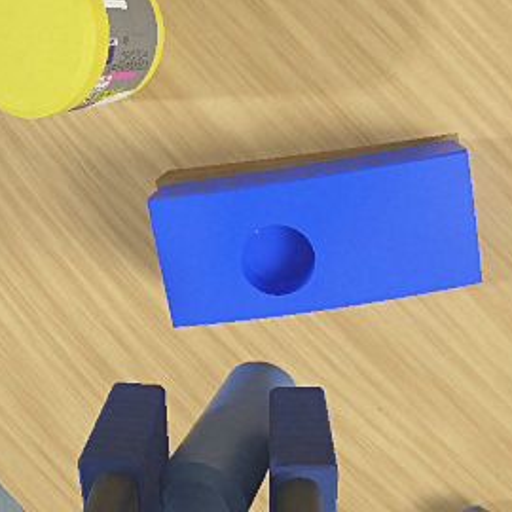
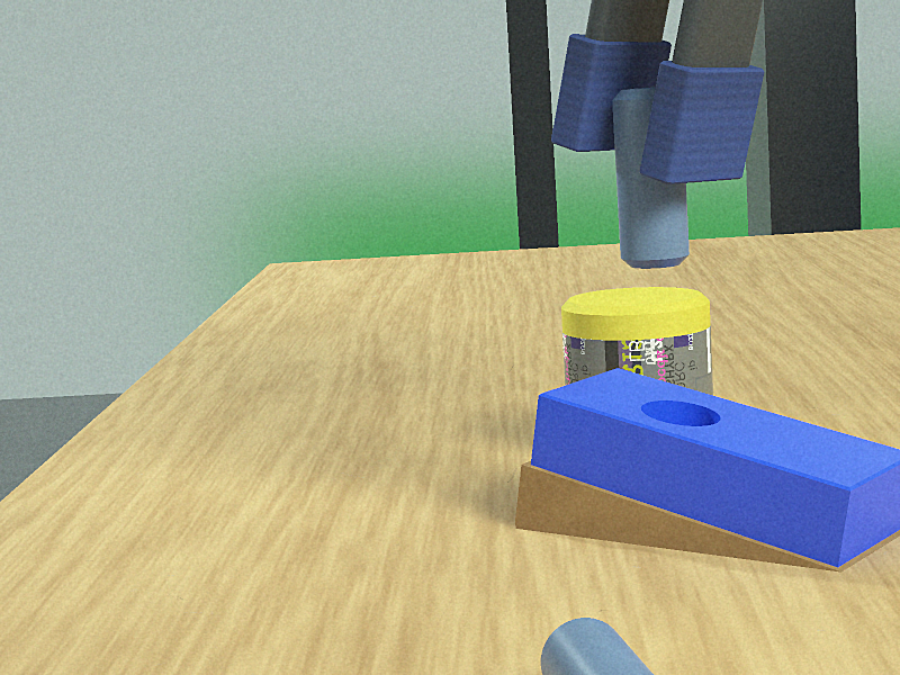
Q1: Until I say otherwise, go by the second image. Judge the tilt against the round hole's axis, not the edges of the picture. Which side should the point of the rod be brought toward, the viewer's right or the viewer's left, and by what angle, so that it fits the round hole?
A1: The viewer's left, 10°
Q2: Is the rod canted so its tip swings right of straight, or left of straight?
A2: Right
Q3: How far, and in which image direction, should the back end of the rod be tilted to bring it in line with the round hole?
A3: 10° to the right
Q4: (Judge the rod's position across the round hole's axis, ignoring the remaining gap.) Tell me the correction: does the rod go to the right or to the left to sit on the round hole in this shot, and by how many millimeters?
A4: To the right, 9.5 millimeters
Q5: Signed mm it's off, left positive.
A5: 9.5 mm
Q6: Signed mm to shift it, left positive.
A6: -9.5 mm
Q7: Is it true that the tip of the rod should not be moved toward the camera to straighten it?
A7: Yes
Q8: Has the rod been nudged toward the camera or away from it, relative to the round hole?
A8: Toward it
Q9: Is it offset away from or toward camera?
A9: Toward
